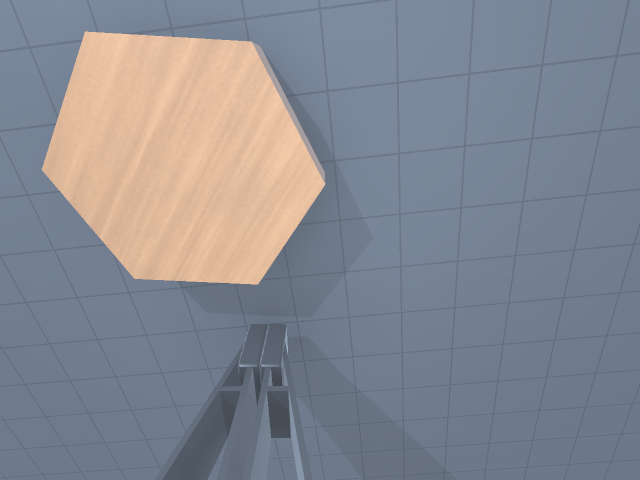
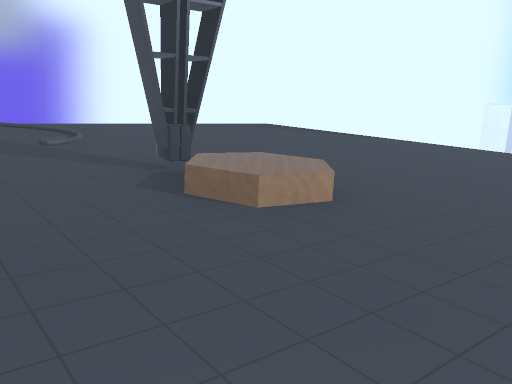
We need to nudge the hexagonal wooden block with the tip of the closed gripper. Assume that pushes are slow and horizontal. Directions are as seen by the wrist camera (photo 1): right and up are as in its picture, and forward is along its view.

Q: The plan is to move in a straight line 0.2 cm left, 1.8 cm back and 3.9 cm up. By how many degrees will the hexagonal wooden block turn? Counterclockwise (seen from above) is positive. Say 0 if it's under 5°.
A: 13
